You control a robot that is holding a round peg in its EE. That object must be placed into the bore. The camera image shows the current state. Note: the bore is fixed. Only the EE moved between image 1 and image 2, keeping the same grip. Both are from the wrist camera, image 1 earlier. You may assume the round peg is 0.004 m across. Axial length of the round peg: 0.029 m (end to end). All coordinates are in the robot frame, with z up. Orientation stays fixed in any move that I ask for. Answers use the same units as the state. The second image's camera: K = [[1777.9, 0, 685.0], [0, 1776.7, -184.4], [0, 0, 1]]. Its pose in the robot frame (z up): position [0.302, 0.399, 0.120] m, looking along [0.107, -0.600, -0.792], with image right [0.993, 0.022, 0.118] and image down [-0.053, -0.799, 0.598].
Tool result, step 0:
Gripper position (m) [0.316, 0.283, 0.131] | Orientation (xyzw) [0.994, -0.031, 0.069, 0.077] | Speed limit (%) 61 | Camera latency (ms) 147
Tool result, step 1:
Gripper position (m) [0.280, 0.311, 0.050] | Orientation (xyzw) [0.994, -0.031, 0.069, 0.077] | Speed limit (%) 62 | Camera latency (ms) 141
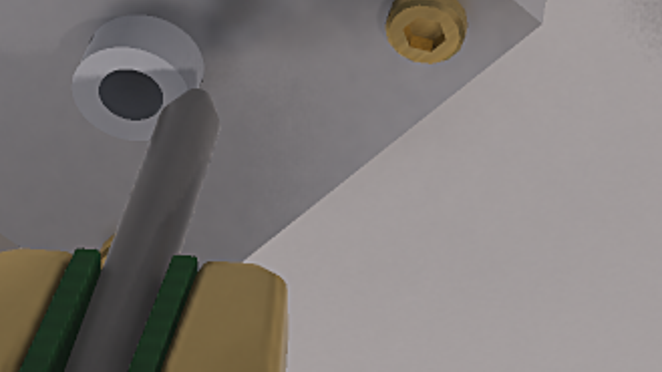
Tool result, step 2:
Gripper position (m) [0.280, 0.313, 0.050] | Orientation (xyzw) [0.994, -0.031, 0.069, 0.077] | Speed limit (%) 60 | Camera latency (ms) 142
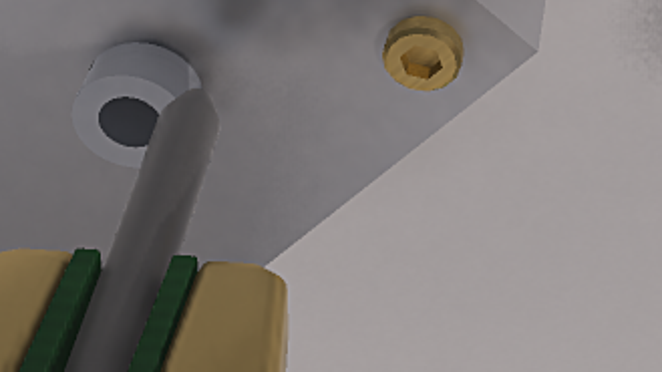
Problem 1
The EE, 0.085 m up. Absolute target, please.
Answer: [0.280, 0.313, 0.135]
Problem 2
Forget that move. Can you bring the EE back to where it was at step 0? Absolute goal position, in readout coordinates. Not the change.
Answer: [0.316, 0.283, 0.131]
